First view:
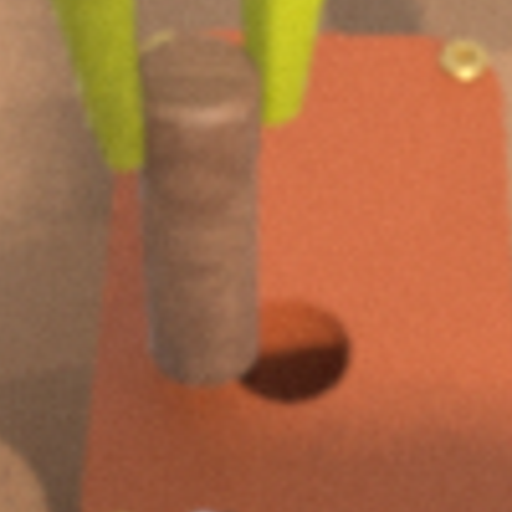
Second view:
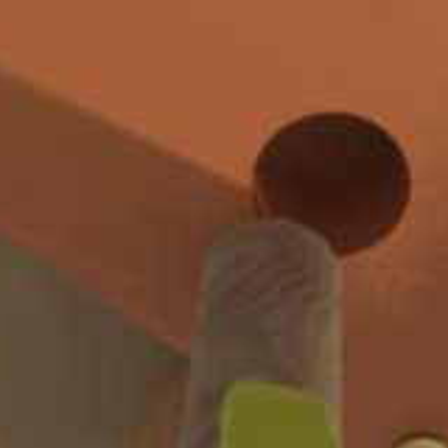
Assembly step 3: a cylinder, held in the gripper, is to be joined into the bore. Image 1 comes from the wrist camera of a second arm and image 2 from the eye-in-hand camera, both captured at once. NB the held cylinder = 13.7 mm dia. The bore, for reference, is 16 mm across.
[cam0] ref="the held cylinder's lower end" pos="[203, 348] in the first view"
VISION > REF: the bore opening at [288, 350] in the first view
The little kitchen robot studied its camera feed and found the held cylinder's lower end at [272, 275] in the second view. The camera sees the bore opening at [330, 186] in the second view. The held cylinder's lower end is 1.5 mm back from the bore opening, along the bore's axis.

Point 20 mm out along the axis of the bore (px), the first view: [290, 257]
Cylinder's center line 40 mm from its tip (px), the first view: [197, 132]
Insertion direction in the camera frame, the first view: [0.00, 0.61, 0.79]
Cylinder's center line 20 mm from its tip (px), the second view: [265, 371]
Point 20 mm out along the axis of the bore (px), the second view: [337, 283]
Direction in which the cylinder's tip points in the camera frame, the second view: [0.04, -0.52, 0.85]
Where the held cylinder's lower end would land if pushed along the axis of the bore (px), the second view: [271, 268]
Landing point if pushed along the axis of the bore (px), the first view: [204, 354]
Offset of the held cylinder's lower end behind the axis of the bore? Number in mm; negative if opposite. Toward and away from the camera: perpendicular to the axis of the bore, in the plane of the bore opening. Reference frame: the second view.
+9
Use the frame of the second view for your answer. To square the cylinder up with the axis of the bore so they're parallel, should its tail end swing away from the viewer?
Yes
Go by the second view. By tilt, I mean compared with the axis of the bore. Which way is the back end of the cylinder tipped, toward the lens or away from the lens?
Toward the lens
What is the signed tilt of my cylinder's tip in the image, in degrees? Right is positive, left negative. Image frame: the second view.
2.0°
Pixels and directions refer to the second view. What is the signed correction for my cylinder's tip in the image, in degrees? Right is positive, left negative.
-2.0°
